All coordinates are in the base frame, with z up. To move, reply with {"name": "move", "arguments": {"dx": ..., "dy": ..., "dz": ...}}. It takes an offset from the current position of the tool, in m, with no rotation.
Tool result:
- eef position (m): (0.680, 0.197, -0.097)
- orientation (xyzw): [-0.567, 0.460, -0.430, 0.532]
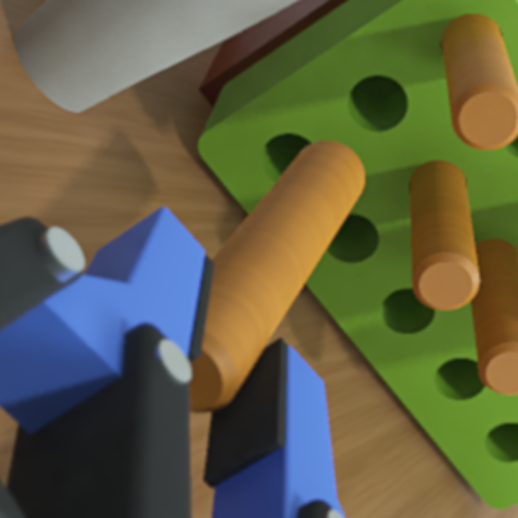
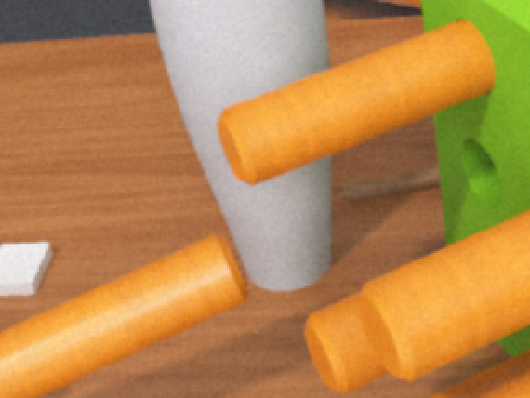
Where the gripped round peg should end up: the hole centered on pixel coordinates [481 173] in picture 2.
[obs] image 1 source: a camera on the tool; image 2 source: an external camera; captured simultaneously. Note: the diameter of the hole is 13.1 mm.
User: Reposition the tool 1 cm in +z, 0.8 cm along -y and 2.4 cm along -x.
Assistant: {"name": "move", "arguments": {"dx": -0.024, "dy": -0.008, "dz": 0.010}}
